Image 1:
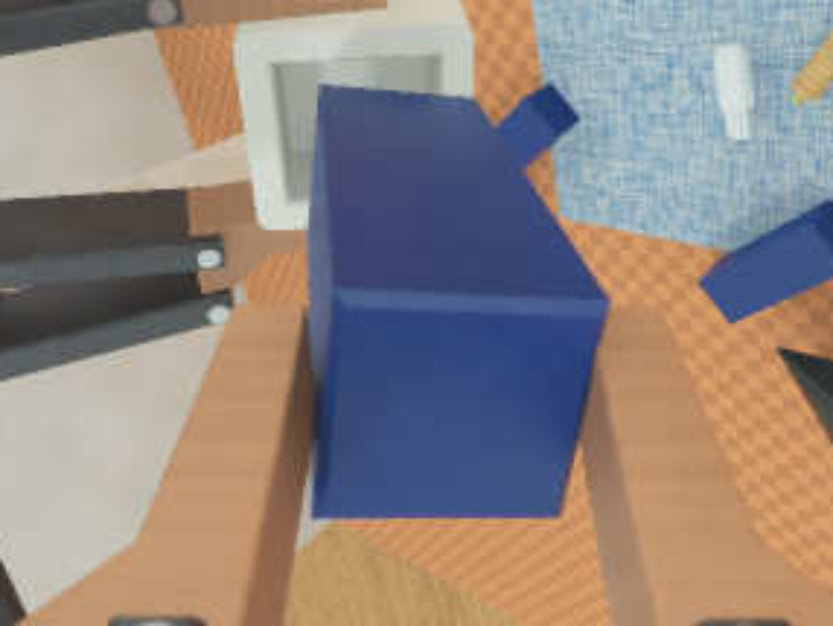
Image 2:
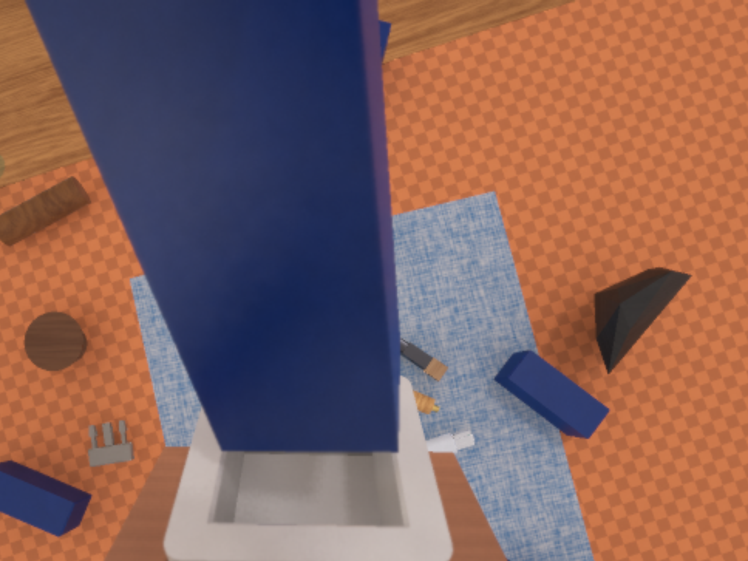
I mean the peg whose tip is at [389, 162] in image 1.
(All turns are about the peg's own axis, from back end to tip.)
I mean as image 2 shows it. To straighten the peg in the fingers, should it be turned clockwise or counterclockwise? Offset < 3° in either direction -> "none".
counterclockwise
